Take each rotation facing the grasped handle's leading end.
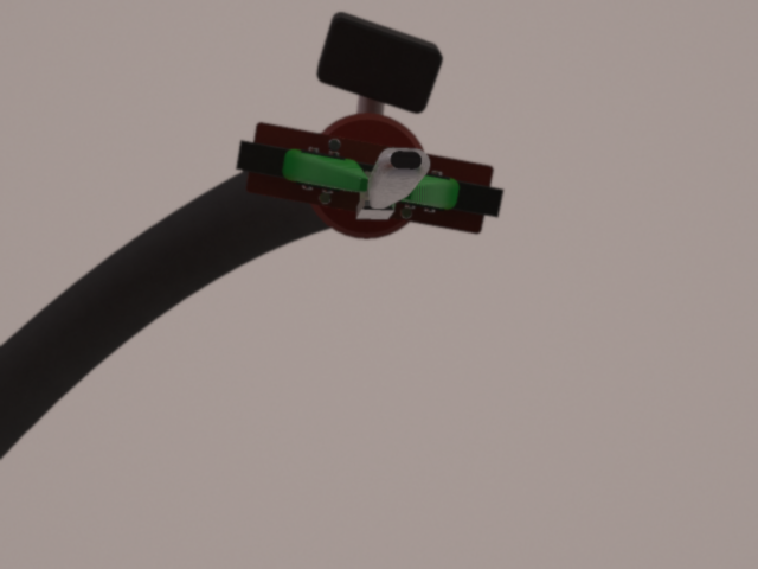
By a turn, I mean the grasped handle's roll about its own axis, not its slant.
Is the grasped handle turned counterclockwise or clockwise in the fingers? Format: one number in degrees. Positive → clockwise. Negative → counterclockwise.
-8
